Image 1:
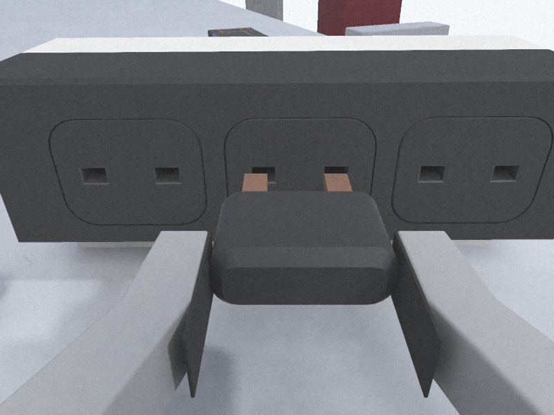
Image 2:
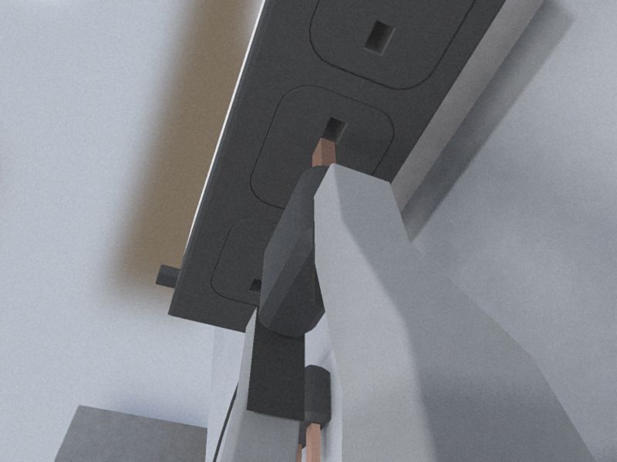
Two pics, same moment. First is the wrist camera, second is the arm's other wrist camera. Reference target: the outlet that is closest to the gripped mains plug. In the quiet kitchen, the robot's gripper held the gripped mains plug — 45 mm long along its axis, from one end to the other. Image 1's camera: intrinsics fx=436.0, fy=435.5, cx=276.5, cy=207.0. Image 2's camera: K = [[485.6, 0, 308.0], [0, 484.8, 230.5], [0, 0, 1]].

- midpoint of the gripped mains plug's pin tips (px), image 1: (295, 179)
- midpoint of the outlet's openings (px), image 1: (299, 174)
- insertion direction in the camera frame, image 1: [0.00, -0.51, 0.86]
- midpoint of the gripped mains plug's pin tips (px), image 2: (308, 178)
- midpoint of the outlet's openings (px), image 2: (319, 160)
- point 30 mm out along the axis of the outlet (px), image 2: (321, 224)
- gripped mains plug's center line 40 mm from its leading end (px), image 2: (308, 278)
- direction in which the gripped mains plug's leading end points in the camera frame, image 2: [0.00, -0.66, 0.75]
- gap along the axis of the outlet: 8.8 mm
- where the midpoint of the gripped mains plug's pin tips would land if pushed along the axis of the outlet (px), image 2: (308, 161)
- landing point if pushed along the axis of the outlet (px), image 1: (294, 165)
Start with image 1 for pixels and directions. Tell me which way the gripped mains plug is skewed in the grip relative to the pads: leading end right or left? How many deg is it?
0.0°
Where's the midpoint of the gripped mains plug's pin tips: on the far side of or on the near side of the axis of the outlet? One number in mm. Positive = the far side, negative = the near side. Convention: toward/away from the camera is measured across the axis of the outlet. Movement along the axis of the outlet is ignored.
-3.1
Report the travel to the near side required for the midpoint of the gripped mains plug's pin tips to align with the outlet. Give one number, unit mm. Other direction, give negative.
-3.1
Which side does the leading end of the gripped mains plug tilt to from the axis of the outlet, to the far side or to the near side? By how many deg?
0.0°
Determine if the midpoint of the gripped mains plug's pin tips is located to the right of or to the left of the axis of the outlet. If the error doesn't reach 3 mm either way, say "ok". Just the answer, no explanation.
ok
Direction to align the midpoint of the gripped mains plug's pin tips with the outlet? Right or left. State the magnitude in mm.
right, 1.3 mm
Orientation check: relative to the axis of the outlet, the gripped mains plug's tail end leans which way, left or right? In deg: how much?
0.0°
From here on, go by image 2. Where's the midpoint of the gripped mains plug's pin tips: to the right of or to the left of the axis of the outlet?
left
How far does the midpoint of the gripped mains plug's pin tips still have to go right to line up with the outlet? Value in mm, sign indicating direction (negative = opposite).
3.4
